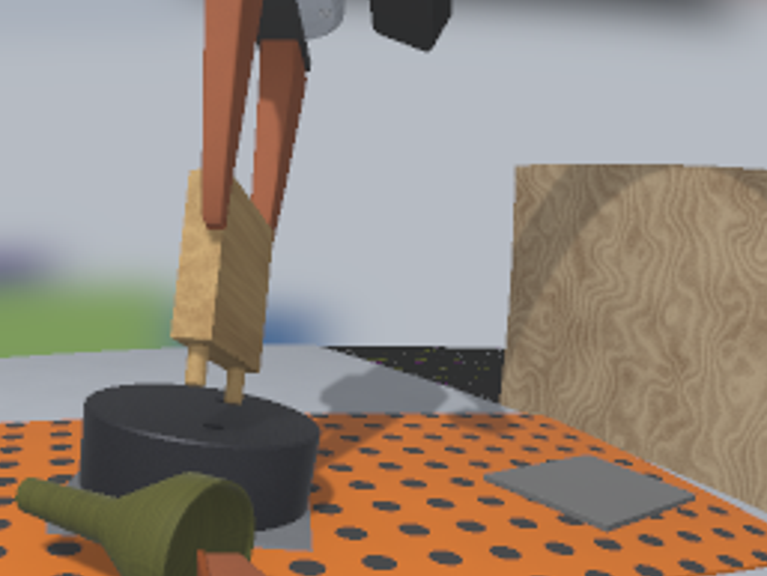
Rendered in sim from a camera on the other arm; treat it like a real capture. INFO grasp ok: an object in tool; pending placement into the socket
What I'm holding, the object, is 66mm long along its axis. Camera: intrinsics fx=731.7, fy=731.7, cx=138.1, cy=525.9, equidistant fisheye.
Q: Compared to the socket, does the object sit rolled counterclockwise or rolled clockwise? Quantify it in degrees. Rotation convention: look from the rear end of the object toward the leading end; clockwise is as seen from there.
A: Clockwise, 15°

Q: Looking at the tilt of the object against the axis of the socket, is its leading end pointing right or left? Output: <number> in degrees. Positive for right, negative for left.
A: 1

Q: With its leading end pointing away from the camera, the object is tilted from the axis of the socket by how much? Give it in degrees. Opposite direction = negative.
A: -19

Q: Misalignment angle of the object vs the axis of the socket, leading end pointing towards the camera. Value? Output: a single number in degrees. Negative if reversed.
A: 19

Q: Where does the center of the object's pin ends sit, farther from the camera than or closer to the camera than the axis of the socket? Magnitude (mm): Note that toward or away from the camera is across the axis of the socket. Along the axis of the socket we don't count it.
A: Unclear from this view: probably between 27.0 mm closer and 8.0 mm closer. I'd look again from closer, or from another side.

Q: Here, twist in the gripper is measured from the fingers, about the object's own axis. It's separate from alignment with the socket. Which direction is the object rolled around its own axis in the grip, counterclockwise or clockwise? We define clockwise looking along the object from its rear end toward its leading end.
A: Clockwise

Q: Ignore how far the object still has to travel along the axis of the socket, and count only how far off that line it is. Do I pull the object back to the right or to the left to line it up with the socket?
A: right
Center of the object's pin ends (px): (215, 395)
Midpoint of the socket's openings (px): (219, 412)
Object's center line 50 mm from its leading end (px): (231, 246)
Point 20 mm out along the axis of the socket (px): (226, 355)
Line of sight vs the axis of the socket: 77°
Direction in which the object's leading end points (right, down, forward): [-0.12, 0.99, 0.08]
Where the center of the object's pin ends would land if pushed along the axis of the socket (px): (211, 424)
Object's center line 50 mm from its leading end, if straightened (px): (234, 238)
